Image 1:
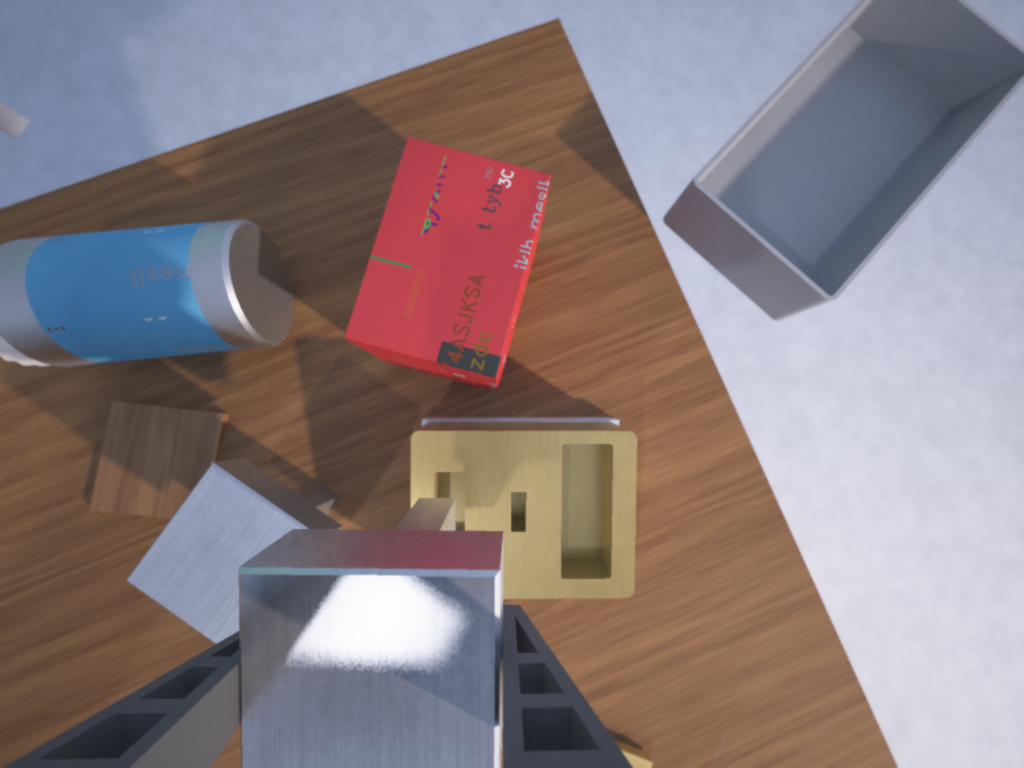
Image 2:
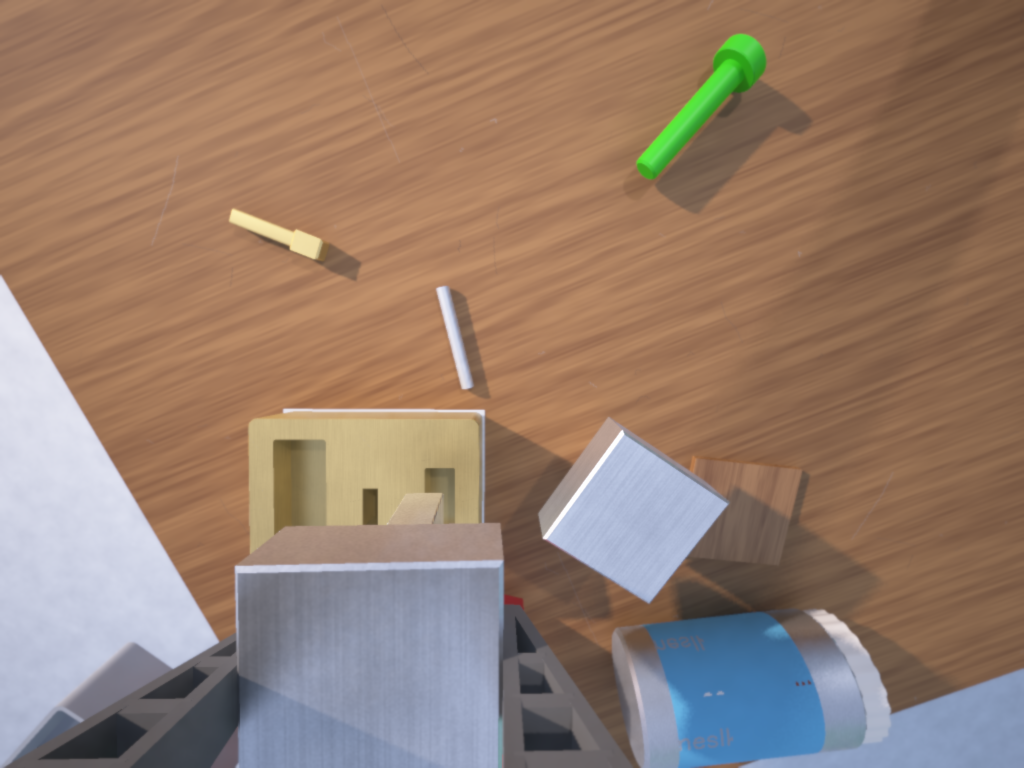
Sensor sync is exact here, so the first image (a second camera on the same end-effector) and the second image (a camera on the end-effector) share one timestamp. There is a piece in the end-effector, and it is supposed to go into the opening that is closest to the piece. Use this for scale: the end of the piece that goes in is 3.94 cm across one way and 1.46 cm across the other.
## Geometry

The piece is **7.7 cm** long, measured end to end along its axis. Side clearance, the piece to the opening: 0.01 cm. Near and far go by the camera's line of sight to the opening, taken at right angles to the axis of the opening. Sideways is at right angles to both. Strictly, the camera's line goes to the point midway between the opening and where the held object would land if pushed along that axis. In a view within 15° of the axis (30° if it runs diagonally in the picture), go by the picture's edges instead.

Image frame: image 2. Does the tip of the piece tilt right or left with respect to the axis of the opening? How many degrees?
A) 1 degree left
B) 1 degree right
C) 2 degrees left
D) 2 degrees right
C
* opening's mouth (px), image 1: (449, 512)
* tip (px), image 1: (436, 547)
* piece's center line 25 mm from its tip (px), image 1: (422, 579)
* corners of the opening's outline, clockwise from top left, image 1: (434, 471), (465, 471), (464, 551), (434, 552)
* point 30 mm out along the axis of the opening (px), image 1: (441, 536)
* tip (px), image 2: (424, 542)
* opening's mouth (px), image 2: (439, 508)
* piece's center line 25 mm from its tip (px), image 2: (413, 574)
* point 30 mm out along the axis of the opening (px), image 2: (429, 531)
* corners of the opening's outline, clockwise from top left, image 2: (424, 468), (455, 468), (455, 548), (424, 548)
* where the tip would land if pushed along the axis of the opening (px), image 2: (439, 508)
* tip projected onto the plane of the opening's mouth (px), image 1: (449, 512)
